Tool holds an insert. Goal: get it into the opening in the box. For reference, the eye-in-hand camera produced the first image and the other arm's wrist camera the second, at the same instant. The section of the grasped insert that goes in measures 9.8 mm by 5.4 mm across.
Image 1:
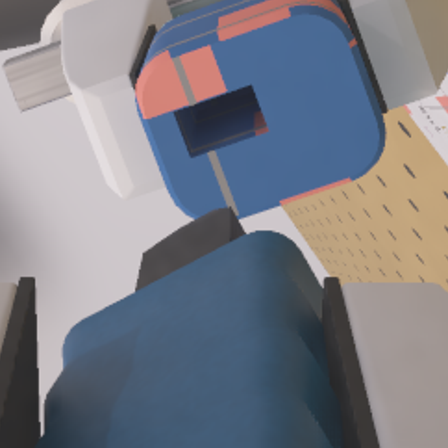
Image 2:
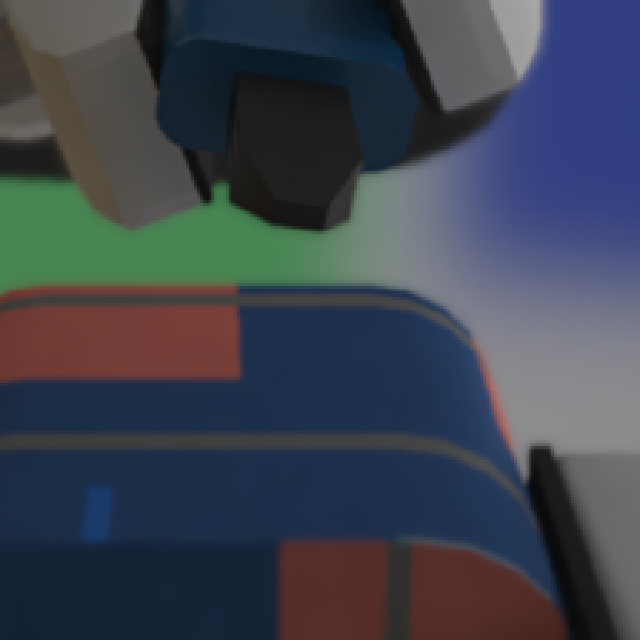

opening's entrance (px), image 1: (221, 121)
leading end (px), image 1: (202, 227)
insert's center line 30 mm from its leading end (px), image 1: (186, 406)
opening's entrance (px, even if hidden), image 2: (299, 455)
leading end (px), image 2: (299, 216)
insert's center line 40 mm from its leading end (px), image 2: (276, 24)
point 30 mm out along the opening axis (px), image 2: (276, 200)
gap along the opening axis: 29 mm
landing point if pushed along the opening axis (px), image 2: (329, 468)
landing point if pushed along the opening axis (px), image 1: (211, 131)

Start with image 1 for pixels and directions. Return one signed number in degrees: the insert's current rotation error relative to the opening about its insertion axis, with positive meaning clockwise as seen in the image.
-9

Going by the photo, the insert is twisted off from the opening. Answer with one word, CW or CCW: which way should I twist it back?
CW

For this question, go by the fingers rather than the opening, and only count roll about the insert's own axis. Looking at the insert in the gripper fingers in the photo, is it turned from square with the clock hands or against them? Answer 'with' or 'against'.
against

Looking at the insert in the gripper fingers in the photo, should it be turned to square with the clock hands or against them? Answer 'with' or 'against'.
with

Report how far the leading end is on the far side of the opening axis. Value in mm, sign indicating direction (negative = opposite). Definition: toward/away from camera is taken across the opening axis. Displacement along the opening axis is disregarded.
1

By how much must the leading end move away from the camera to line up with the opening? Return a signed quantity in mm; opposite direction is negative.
-1
